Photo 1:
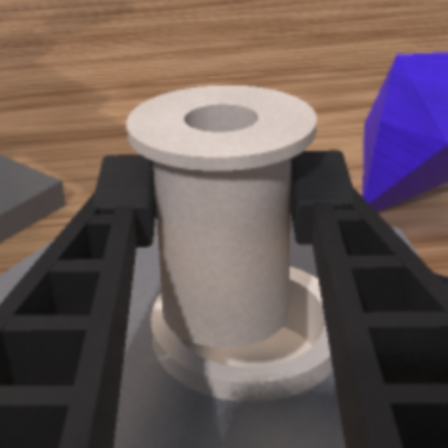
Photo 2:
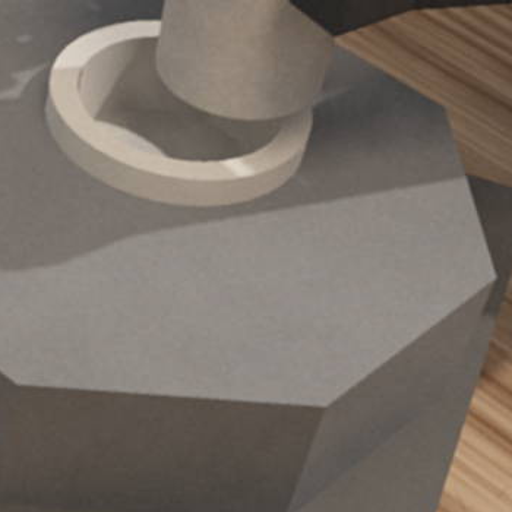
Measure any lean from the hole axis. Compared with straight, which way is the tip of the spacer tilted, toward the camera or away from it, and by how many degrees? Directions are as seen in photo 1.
Toward the camera, 3°

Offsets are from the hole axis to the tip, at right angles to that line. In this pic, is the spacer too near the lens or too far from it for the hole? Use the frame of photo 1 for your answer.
Too near

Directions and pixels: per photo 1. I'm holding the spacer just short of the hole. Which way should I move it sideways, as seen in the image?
Right.

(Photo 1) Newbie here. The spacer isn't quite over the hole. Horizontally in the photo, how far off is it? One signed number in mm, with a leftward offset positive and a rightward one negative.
+3.7 mm
